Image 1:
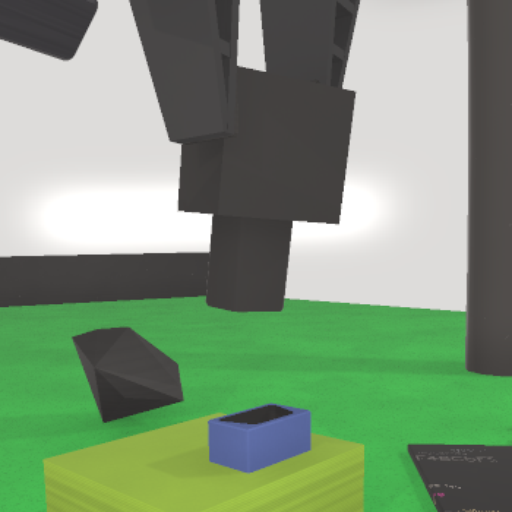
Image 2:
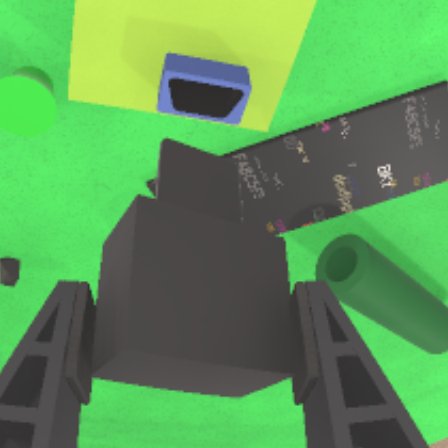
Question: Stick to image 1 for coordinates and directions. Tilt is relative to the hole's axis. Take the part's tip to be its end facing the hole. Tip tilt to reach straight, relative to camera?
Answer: 5° toward the camera.
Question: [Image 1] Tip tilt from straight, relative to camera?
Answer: 5° away from the camera.
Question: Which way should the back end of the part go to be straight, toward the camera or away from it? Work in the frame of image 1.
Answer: Away from the camera, by 5°.
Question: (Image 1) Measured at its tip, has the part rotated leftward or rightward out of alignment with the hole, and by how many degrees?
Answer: Leftward, 7°
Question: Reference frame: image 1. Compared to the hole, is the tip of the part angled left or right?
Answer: Left.
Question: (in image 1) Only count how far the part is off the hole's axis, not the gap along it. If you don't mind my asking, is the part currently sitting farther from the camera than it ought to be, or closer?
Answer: closer
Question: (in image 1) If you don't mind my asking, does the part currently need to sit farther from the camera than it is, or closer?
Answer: farther
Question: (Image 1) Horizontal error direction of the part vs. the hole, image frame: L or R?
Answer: L
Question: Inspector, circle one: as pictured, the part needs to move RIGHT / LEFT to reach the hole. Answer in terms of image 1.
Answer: Right
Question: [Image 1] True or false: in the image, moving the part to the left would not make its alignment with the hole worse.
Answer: False
